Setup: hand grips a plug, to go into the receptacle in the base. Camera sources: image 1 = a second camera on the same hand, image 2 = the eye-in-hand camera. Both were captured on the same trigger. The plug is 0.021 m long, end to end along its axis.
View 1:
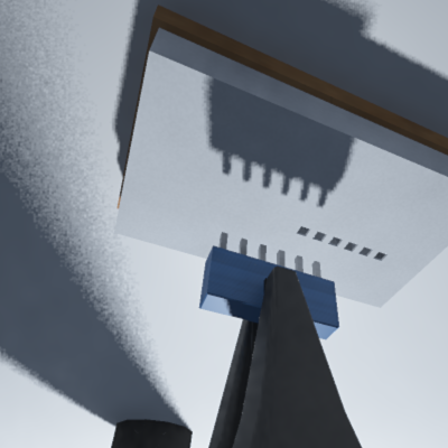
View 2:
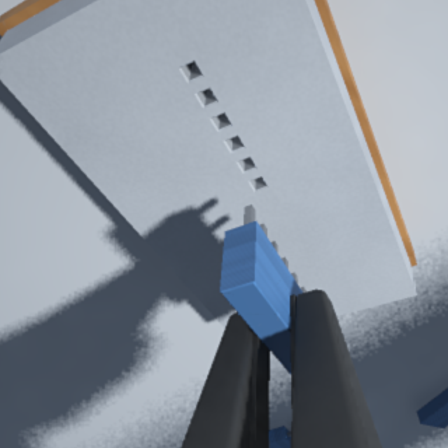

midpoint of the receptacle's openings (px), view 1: (343,244)
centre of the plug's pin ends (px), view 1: (271,249)
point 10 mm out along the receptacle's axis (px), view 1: (347,270)
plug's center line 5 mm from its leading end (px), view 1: (271,264)
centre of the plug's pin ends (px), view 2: (278,252)
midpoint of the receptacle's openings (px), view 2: (227,133)
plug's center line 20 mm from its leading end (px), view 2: (278,333)
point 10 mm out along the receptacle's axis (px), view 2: (224,167)
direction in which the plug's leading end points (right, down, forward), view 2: [-0.01, -0.79, 0.61]
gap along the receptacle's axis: 10.5 mm
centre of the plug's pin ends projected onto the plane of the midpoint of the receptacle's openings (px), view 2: (278,217)
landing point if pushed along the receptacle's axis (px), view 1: (271,221)
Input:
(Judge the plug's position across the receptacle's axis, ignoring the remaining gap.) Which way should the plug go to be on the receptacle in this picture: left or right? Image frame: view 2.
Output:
left
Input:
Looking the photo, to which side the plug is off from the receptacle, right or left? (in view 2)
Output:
Right
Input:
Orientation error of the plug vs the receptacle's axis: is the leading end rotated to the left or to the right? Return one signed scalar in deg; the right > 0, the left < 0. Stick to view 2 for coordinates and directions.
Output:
-0.2
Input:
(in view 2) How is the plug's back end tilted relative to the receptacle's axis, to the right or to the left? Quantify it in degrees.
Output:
right, 0.2°
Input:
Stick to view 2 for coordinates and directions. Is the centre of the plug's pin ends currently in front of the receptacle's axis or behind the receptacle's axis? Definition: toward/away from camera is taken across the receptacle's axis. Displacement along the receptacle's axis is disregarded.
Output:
behind
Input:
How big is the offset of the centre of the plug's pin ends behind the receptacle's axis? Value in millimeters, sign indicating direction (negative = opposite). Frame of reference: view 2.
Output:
+19.5
